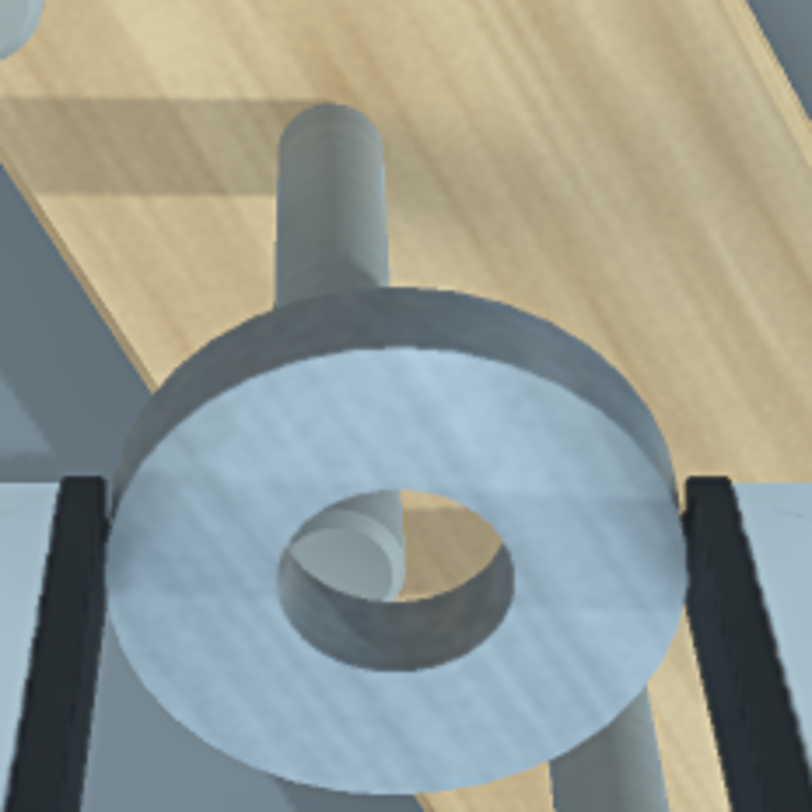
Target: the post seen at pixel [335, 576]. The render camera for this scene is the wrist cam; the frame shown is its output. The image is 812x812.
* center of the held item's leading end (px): x=394, y=513
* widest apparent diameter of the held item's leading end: 563 px
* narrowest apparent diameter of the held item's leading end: 436 px
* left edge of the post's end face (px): x=279, y=578
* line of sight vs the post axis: 31.7°
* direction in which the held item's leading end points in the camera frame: [0.01, -0.53, 0.85]
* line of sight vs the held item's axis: 39.5°
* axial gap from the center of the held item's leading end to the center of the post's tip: 14 mm
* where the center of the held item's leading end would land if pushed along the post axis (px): x=386, y=352
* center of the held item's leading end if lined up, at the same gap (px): x=338, y=754

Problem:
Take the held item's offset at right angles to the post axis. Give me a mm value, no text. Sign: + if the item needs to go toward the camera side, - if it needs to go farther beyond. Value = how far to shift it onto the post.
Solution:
-12

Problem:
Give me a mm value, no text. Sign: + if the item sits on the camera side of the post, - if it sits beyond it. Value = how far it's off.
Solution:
12

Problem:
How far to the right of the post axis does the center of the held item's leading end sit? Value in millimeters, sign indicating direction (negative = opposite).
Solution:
3

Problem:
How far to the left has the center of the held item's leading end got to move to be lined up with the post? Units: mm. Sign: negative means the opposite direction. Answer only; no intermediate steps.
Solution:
3

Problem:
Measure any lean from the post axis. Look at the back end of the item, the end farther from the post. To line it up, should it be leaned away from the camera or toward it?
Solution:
Toward it

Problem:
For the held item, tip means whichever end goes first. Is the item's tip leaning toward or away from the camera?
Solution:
It's leaning toward the camera.

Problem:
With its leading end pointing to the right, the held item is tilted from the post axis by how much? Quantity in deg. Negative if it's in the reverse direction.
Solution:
0.8
